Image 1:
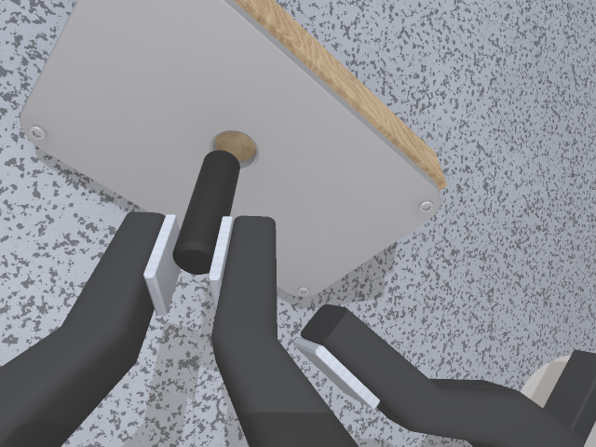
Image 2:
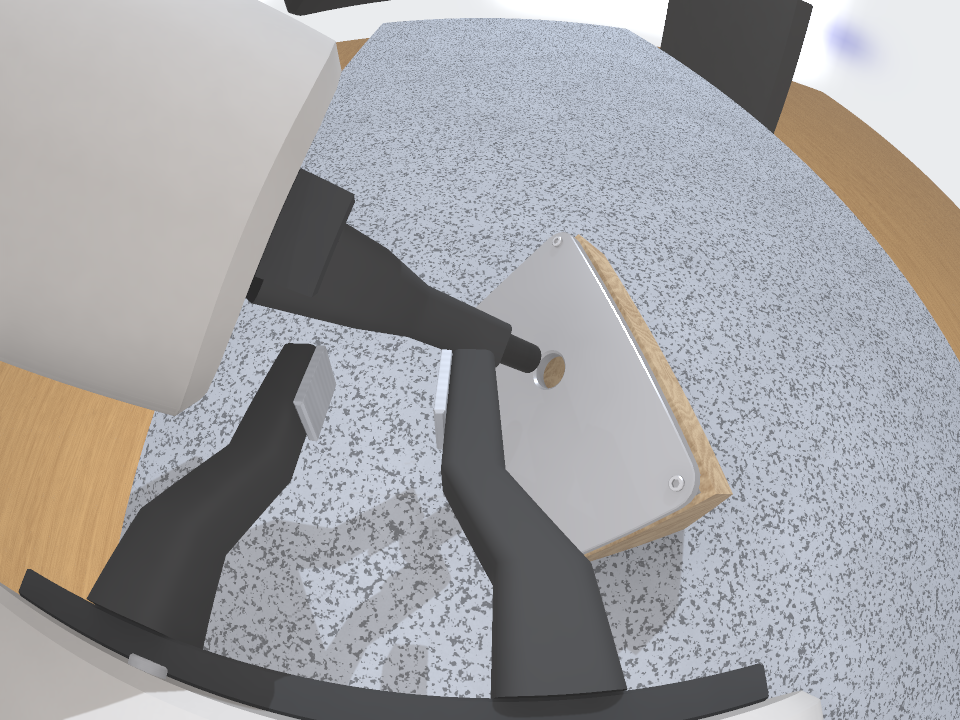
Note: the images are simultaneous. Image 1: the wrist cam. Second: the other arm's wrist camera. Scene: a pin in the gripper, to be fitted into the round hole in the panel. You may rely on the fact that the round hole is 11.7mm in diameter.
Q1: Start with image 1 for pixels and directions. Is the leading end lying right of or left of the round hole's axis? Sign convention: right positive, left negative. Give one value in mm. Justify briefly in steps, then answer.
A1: Leading end at (222, 163), round hole at (234, 152)
Gap along the axis ≈ 6.9 mm
Pushed straight in, it lands at (226, 148)
Its miss has a component of 8.5 px left
Scale that way ≈ 3.87 px/mm
Offset = 8.5 / 3.87 = 2.2 mm
Answer: -2.2
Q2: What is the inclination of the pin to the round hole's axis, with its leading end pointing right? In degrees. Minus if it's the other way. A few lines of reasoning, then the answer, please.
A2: Leading end at (222, 163)
30 mm back along its center line: (198, 249)
If it were straight, that would be at (198, 249)
The difference has a component of 0.0 px right
At about 5.11 px/mm, that's 0.0 / 5.11 = 0.0 mm
Its back end leans asin(0.0 / 30) = 0° that way
Answer: 0
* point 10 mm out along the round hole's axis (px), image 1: (228, 174)
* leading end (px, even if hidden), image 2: (531, 359)
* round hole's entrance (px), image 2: (548, 369)
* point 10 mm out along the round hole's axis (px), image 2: (528, 361)
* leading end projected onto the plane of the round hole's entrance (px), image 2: (545, 365)
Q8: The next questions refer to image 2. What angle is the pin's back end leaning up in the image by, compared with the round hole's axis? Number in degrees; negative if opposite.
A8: 0
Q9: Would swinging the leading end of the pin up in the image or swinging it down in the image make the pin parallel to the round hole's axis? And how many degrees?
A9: 0°
